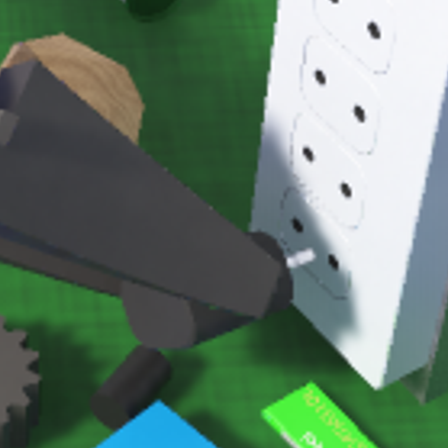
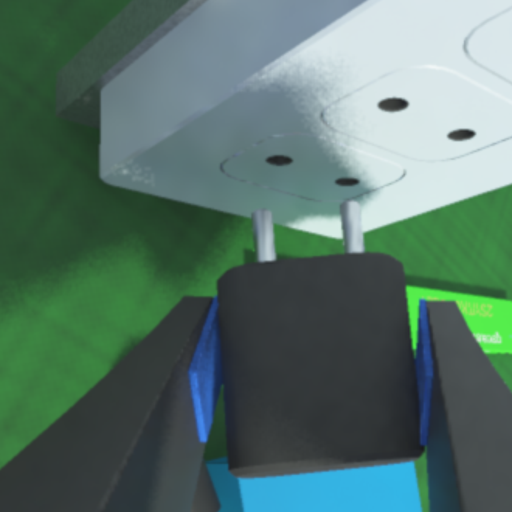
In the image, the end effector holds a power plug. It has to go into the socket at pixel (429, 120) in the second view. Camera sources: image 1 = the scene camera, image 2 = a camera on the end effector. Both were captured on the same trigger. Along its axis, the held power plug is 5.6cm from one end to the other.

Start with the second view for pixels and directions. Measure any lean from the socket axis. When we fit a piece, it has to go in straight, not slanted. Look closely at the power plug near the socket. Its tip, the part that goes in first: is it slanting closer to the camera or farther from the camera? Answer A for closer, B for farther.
B

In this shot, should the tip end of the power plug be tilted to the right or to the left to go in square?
It should be tilted to the right.

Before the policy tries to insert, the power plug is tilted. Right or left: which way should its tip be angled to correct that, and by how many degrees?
Right, 4.1 degrees

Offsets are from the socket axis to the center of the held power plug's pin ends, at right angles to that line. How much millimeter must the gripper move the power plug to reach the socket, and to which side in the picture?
25.0 mm to the right

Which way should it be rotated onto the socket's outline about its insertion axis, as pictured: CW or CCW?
CW

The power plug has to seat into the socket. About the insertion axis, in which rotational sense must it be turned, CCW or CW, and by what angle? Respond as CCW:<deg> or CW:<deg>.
CW:44.2

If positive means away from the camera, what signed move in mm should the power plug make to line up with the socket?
-24.2 mm

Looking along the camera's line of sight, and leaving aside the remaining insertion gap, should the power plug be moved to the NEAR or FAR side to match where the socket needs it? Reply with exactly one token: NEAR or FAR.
NEAR

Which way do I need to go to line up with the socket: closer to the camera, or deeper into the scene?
Closer to the camera.
